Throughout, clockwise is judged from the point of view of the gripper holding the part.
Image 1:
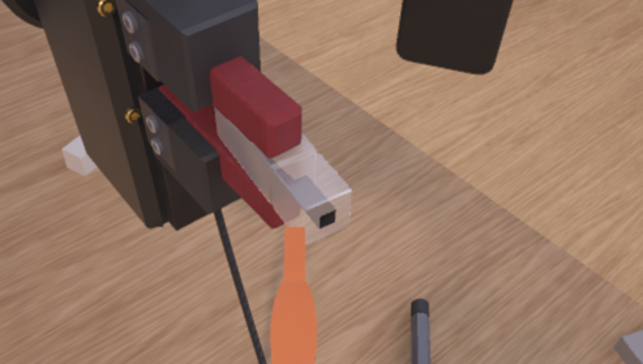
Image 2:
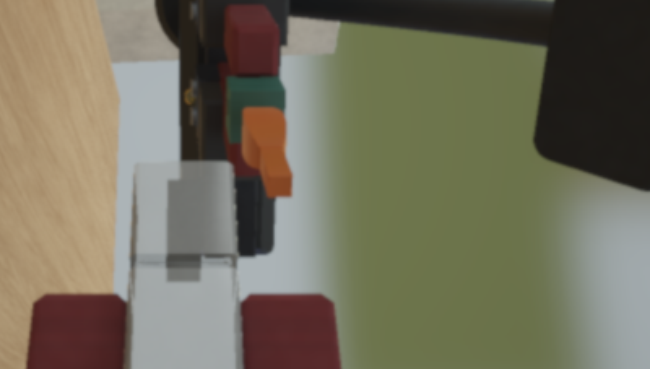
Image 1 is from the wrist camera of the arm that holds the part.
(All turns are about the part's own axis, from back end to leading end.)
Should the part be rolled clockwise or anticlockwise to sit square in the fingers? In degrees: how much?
0 degrees

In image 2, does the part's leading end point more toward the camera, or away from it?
Toward

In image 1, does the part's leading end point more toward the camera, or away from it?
Away
